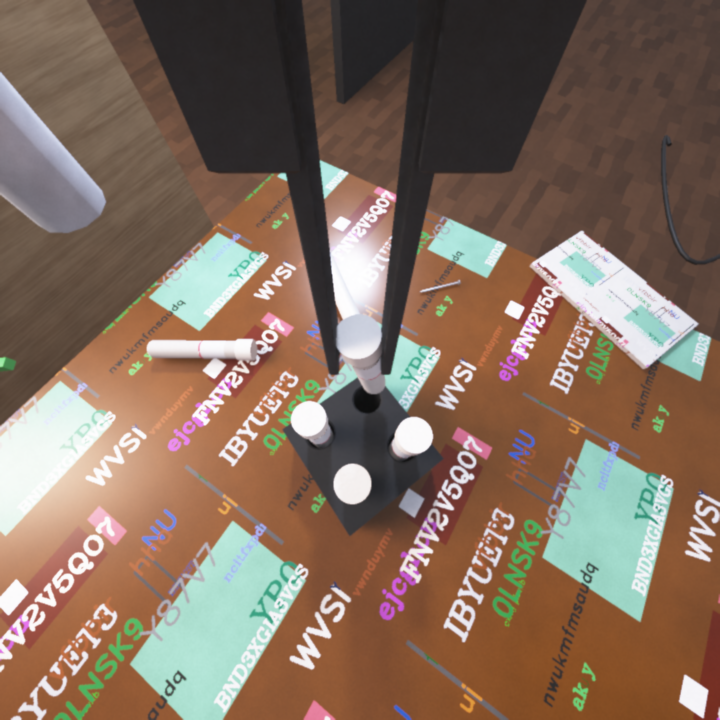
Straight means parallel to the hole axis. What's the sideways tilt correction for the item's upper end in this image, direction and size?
Right, 6°

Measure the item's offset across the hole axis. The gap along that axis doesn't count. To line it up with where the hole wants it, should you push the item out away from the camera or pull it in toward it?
Pull in

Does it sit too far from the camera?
Yes.

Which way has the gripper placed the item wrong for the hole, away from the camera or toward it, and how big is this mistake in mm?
Away from the camera, 6 mm.

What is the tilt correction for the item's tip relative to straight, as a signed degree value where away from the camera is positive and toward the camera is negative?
-7°

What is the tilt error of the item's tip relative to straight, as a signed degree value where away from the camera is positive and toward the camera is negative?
+7°

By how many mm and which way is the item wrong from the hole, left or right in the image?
3 mm right

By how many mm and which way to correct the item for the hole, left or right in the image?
3 mm left

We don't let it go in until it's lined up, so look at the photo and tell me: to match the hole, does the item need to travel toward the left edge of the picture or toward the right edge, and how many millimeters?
Toward the left edge, 3 mm
